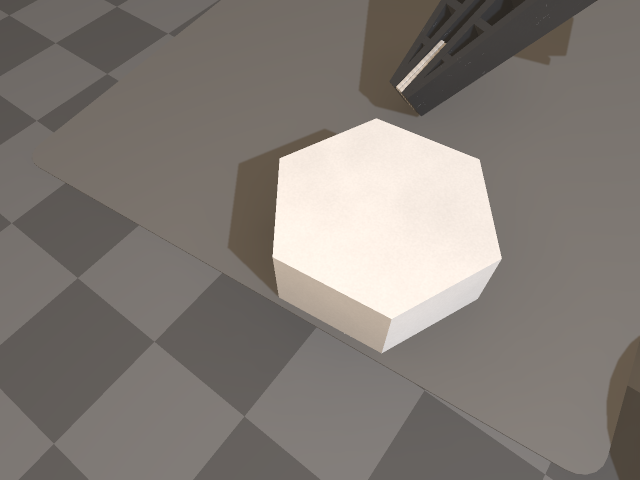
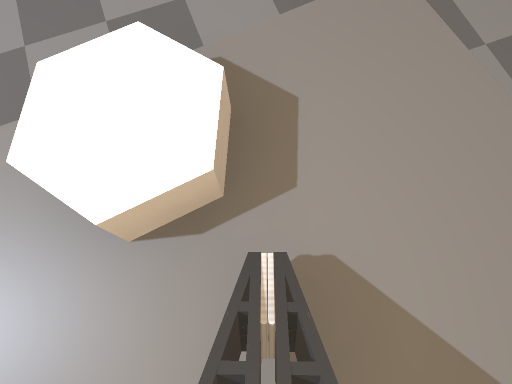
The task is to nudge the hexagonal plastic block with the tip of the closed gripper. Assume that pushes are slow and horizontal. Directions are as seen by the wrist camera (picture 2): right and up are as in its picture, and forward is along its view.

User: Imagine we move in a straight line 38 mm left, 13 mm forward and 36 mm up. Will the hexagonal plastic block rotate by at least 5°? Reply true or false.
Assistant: false
